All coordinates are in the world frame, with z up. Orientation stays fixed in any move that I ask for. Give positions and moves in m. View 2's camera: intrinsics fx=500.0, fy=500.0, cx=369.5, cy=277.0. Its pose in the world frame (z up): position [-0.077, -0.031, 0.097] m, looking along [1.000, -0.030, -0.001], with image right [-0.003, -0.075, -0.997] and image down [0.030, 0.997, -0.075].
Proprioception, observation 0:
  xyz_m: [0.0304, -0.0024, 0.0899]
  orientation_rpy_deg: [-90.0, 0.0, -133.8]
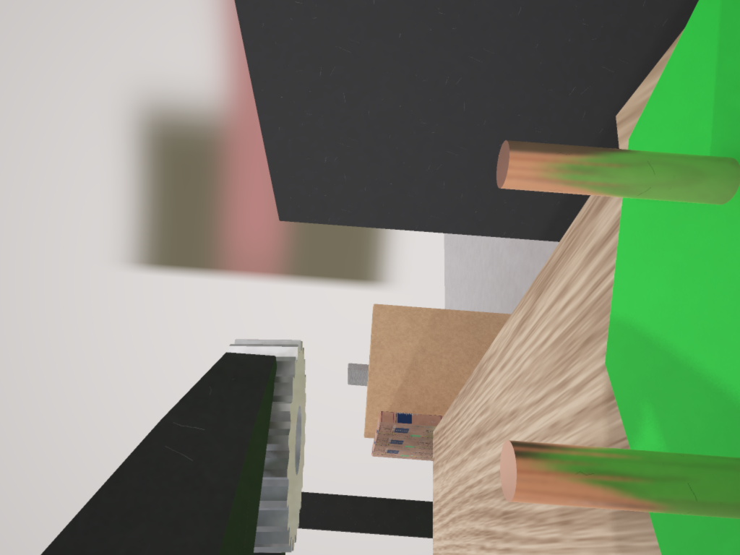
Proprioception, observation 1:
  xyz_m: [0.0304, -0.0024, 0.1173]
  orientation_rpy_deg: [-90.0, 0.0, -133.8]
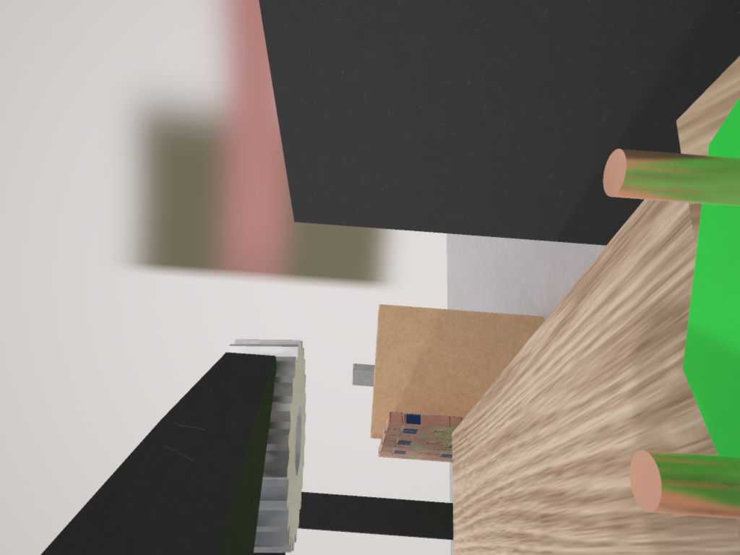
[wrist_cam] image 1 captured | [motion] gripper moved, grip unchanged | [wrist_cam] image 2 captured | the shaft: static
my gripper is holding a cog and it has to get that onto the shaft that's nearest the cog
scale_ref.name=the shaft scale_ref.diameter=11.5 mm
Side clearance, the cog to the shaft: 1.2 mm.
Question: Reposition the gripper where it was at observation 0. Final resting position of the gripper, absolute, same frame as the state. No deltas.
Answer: [0.0304, -0.0024, 0.0899]
